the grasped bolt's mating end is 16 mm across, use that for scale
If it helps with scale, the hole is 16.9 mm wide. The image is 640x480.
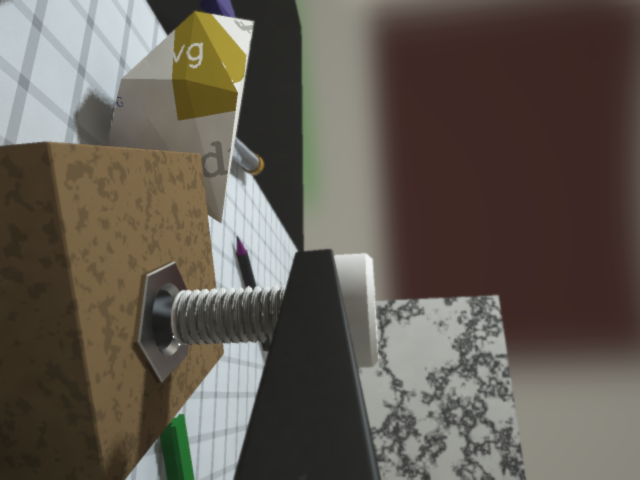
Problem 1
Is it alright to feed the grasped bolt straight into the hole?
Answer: Yes. It's lined up and straight, so slide it straight in.
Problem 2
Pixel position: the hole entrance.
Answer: [169, 319]
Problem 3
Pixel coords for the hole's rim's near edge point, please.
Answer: [155, 319]
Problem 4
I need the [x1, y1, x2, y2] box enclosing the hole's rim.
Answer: [155, 289, 182, 349]
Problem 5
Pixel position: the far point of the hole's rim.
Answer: [182, 318]
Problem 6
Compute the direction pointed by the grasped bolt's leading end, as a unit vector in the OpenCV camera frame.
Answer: [-0.99, 0.06, 0.12]
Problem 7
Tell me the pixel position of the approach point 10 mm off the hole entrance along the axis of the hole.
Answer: [203, 317]
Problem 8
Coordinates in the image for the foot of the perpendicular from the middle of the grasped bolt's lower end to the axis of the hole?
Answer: [181, 318]
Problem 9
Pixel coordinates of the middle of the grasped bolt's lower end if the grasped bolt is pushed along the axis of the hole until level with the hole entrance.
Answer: [169, 318]
